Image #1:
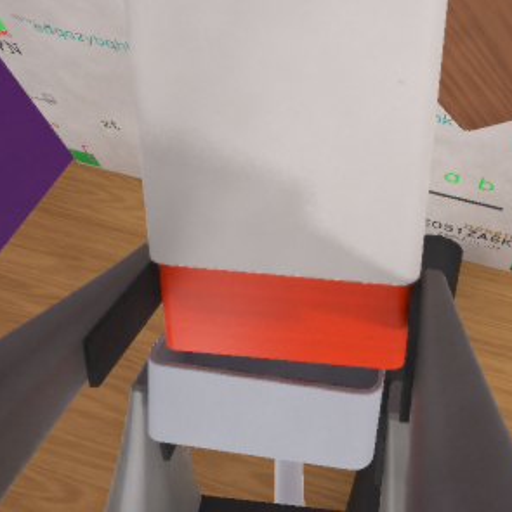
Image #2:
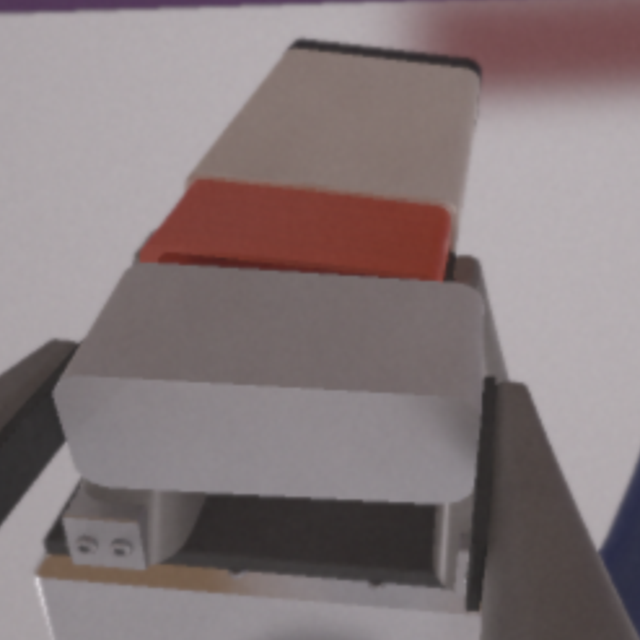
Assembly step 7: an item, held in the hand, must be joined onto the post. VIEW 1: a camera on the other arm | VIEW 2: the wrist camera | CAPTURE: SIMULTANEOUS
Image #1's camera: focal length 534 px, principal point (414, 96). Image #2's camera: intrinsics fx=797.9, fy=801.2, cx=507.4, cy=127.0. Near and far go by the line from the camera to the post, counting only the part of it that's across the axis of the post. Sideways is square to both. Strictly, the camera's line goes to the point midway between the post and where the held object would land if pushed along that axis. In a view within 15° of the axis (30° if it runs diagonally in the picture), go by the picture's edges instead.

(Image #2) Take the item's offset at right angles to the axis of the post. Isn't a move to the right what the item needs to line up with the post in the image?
No
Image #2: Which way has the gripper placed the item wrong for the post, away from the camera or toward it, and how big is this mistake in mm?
Toward the camera, 8.4 mm.
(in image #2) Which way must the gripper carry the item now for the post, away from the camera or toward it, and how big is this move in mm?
Away from the camera, 8.4 mm.
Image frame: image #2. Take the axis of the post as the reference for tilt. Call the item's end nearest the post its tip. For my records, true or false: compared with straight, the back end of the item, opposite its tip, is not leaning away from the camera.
False
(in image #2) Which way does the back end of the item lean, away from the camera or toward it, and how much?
Away from the camera, 3.9 degrees.
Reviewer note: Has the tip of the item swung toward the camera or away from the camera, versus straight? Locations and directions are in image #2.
The tip has swung 3.9° toward the camera.
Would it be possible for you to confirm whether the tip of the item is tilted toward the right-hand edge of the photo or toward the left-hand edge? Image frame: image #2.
It is tilted toward the left-hand edge.
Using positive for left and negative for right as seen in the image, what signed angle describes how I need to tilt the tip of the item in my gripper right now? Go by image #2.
-4.1°
